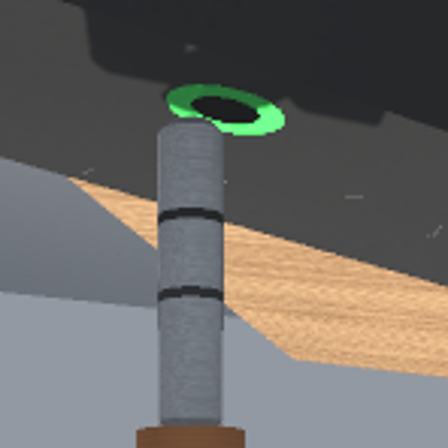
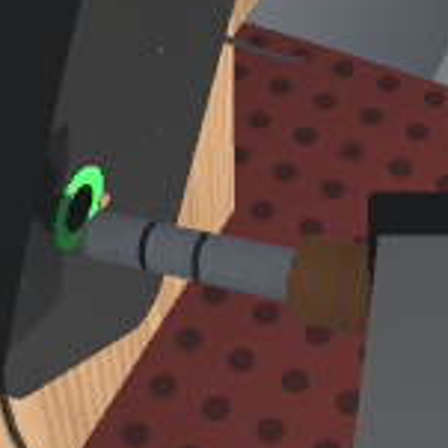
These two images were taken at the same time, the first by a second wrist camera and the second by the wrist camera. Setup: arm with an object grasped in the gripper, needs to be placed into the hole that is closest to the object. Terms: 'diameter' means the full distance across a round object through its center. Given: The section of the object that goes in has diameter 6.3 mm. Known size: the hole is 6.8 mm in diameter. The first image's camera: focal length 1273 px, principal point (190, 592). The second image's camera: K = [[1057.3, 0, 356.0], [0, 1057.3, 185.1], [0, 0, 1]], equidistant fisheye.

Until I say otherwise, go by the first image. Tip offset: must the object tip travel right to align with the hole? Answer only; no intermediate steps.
yes
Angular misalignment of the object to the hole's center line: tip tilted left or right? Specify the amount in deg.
left, 10.6°
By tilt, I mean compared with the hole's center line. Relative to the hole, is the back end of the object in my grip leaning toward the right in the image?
Yes
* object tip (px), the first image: (190, 124)
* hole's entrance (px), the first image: (225, 110)
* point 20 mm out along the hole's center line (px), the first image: (187, 311)
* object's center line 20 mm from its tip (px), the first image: (190, 329)
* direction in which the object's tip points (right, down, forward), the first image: [0.00, -1.00, -0.02]
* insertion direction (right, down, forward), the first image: [0.18, -0.98, -0.02]
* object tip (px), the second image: (91, 232)
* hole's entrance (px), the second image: (79, 208)
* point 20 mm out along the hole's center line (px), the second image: (215, 261)
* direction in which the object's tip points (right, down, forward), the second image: [-0.94, -0.16, 0.29]
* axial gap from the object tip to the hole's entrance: 2.0 mm
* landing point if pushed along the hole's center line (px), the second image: (78, 227)
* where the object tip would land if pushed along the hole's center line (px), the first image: (194, 104)
